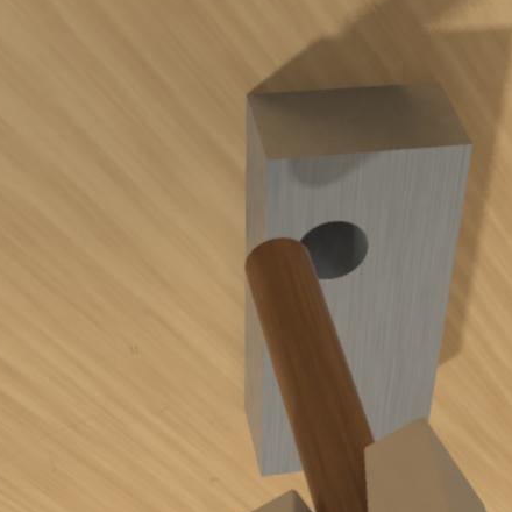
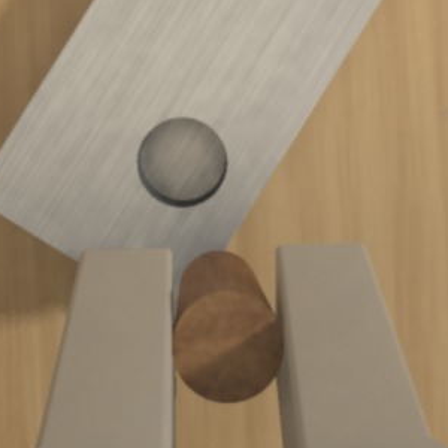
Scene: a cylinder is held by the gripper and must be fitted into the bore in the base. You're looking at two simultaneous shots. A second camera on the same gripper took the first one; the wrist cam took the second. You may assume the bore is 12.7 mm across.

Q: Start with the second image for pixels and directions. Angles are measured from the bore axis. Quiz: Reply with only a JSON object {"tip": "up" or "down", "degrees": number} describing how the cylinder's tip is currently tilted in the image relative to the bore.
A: {"tip": "down", "degrees": 2}

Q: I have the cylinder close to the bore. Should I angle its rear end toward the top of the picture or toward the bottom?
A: Bottom

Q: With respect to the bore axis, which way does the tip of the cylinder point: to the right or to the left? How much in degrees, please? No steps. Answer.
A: 0 degrees

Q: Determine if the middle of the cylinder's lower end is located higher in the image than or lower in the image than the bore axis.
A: lower

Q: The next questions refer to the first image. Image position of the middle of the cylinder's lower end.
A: [277, 263]

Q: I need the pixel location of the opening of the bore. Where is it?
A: [332, 250]

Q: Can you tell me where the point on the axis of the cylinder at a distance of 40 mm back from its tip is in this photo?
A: [340, 460]

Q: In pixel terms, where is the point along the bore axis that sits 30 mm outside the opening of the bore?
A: [374, 372]

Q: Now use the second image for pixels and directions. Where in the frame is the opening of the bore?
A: [182, 162]

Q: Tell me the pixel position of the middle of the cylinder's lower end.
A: [218, 289]

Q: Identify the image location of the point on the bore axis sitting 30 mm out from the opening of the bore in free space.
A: [180, 173]

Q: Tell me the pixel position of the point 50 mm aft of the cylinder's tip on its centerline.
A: [225, 331]

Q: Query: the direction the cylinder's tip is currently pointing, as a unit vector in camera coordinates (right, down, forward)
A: [-0.03, 0.01, 1.00]

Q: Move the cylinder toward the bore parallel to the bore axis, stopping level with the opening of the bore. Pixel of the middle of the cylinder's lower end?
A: [216, 276]

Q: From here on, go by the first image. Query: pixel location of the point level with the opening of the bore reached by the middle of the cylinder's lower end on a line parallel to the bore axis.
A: [260, 204]

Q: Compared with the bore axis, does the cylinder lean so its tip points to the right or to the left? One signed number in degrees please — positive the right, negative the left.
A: -1

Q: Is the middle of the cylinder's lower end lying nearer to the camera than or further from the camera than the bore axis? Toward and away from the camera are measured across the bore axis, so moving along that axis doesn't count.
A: nearer

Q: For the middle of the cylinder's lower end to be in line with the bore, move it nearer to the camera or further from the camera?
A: further
